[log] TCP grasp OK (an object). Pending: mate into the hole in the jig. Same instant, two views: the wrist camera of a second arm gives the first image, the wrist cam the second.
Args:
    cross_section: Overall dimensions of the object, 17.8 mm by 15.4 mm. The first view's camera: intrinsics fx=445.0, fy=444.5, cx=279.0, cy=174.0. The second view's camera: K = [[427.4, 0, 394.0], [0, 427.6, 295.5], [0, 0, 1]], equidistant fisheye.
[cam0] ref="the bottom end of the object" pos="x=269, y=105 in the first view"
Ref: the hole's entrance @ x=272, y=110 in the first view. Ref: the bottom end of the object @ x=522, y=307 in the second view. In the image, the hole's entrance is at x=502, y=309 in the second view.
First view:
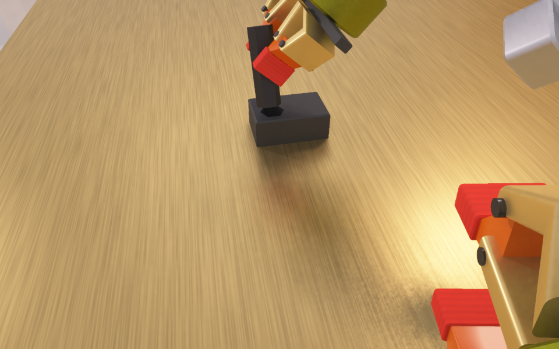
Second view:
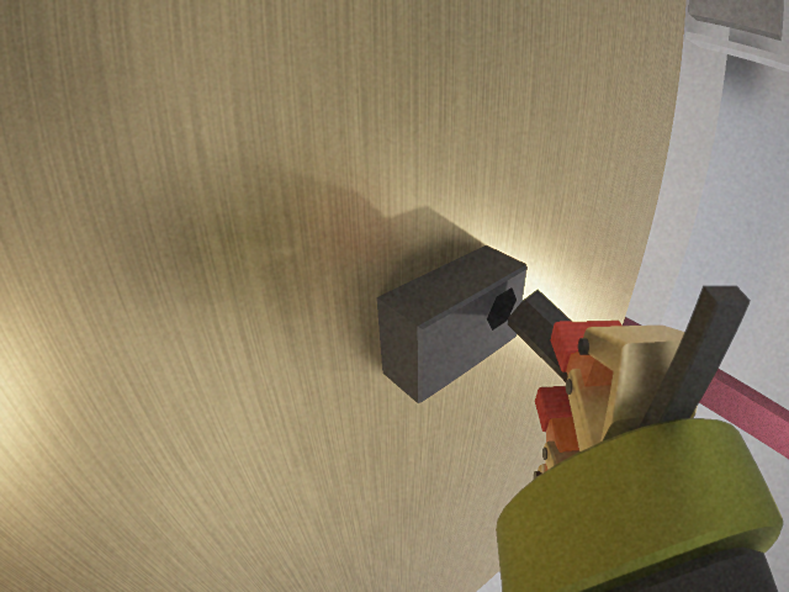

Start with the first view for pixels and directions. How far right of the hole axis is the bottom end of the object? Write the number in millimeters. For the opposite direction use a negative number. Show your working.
Tip at x=269, y=105, hole at x=272, y=110
Gap along the axis ≈ 6.9 mm
Pushed straight in, it lands at x=269, y=113
Its miss has a component of 2.9 px left
Scale that way ≈ 1.36 px/mm
Offset = 2.9 / 1.36 = 2.1 mm
Answer: -2.1

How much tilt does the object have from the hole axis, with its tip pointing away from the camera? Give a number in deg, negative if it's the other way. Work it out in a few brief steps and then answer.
If it were straight, the object would be seen about 59° from end-on
It's seen about 79° from end-on
Its tail end leans 79 - 59 = 20° away from the camera, so its tip points toward the camera
Answer: -20

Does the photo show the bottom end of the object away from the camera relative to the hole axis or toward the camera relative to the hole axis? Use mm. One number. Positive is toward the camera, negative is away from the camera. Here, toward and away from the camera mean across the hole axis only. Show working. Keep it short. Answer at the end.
The first view: tip at x=269, y=105, hole at x=272, y=110
The second view: tip at x=522, y=307, hole at x=502, y=309
Let g be the gap along the axis, d the offset away from the first view's camera, and s the offset to the right in the first view
s ≈ -2.2 mm
In the first view it looks 3.9 mm out along the axis: 0.85 g + 0.52 d = 3.9
In the second view it looks -4.4 mm across the axis (down is positive): 0.86 d + 0.5 s = -4.4
Solving: g = 6.9 mm, d = -3.8 mm
Answer: 3.8

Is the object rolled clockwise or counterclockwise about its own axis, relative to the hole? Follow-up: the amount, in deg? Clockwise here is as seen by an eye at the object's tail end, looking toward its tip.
0°

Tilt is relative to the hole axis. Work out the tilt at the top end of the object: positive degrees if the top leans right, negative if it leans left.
-6°

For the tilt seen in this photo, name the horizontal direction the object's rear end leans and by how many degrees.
Left, 6°
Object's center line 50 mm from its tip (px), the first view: x=260, y=33
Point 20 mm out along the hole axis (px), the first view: x=271, y=86
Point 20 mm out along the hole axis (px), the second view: x=545, y=334
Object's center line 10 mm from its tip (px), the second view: x=542, y=325
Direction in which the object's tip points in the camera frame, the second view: [-0.63, -0.66, 0.40]
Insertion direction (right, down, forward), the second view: [-0.63, -0.42, 0.66]
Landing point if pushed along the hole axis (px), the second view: x=507, y=299
